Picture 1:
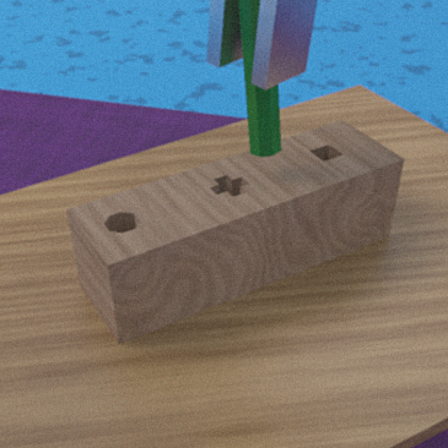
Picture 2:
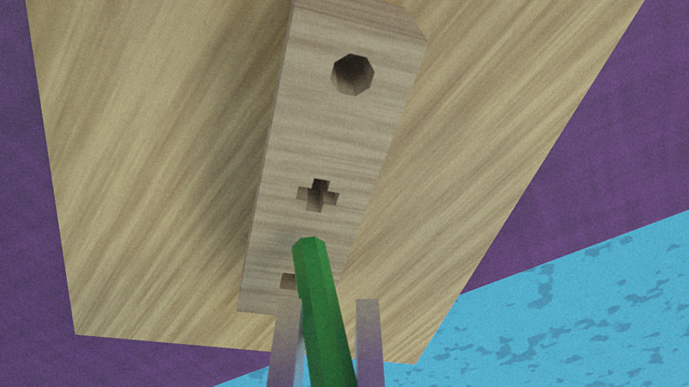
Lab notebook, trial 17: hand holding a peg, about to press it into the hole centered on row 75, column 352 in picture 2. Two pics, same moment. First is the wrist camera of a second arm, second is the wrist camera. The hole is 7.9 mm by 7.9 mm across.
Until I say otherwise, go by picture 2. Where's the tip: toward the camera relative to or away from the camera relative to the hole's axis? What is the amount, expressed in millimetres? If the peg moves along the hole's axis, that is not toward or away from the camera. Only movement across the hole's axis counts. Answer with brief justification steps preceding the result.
Picture 2: tip at [308, 248], hole at [352, 75]
Picture 1: tip at [265, 150], hole at [122, 222]
Let g be the gap along the axis, d the offset away from picture 2's camera, and s the offset to the right in picture 2
s ≈ -11.8 mm
In picture 2 it looks 34.6 mm out along the axis: 0.38 g + 0.91 d + 0.17 s = 34.6
In picture 1 it looks 13.4 mm out along the axis: 0.82 g + 0.36 d + 0.45 s = 13.4
Solving: g = 6.3 mm, d = 37.6 mm
Answer: Away, 37.6 mm

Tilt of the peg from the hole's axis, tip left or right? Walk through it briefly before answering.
Tip at [308, 248]
30 mm back along its center line: [330, 367]
If it were straight, that would be at [309, 371]
The difference has a component of 20.7 px right
At about 5.82 px/mm, that's 20.7 / 5.82 = 3.6 mm
Its tail end leans asin(3.6 / 30) = 7° that way, so its tip points left
Answer: Left
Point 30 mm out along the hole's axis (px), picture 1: [107, 102]
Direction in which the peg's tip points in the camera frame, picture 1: [0.14, 0.79, 0.59]
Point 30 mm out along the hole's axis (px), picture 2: [372, 162]
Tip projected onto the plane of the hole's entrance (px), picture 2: [308, 229]
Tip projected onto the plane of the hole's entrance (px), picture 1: [264, 173]
